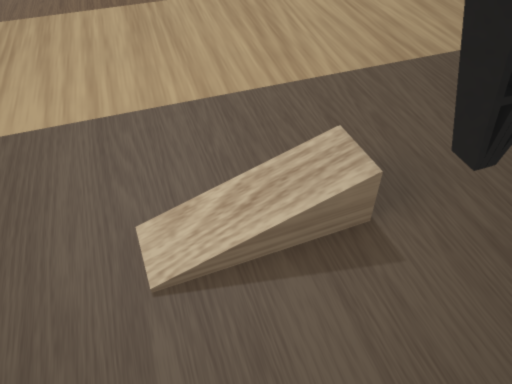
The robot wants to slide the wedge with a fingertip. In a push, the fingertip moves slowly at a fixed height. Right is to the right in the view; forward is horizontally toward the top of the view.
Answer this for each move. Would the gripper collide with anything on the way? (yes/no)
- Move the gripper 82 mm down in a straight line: yes
